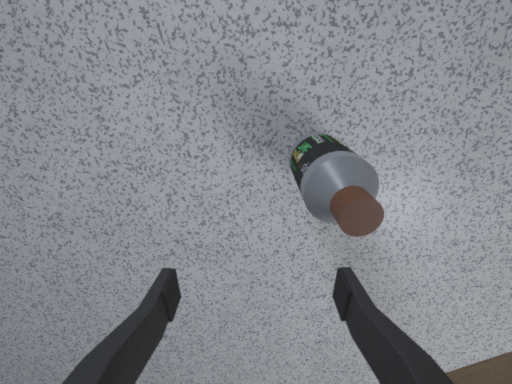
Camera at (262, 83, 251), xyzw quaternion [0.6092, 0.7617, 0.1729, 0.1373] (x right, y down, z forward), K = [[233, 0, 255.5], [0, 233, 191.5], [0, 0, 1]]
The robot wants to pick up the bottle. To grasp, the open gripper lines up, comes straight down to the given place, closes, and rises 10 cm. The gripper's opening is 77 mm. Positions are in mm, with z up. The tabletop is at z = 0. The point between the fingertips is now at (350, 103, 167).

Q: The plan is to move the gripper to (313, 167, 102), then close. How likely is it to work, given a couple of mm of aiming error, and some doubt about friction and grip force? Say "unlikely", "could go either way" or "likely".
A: likely

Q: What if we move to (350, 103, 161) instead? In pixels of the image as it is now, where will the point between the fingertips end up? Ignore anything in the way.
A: (256, 274)

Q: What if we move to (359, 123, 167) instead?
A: (288, 301)
